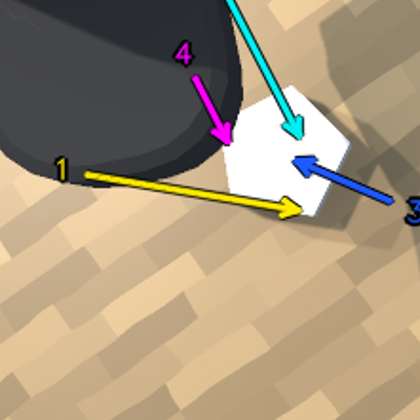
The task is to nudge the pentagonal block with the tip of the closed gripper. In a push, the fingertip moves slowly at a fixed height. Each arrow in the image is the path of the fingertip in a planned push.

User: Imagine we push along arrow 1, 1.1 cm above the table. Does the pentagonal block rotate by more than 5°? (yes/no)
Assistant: yes
